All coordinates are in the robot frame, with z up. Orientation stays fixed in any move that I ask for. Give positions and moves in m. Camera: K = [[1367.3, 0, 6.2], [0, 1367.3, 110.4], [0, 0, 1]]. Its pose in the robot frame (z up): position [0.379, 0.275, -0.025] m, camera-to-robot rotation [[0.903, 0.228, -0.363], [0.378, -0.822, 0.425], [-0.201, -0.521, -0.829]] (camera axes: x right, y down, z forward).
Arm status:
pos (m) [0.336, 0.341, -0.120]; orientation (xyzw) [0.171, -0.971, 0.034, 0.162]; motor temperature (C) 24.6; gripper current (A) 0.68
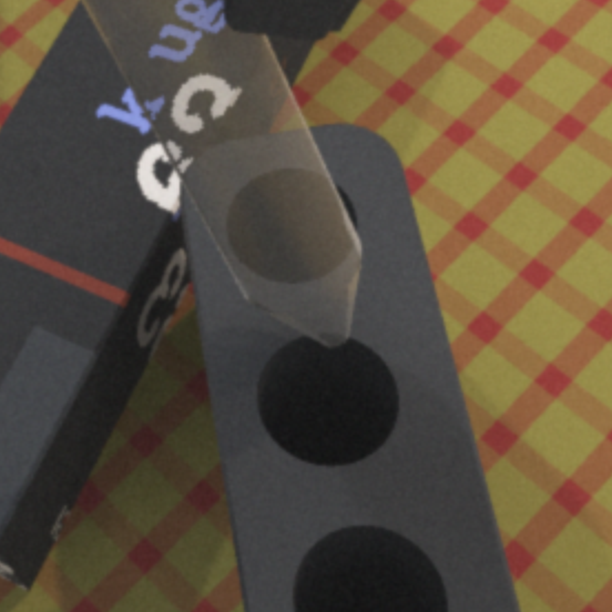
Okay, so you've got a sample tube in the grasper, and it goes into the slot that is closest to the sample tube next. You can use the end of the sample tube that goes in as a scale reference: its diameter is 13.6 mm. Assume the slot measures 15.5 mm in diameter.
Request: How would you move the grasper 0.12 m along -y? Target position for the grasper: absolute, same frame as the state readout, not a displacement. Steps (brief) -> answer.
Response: Now at [0.336, 0.341, -0.120]
Move by [0.000, -0.120, 0.000]
x: 0.336 + 0.000 = 0.336
y: 0.341 - 0.120 = 0.221
z: -0.120 + 0.000 = -0.120
Final answer: [0.336, 0.221, -0.120]
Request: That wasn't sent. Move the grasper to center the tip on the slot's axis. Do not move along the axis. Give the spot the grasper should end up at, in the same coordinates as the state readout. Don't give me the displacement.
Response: [0.337, 0.335, -0.120]
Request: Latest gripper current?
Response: 0.68 A
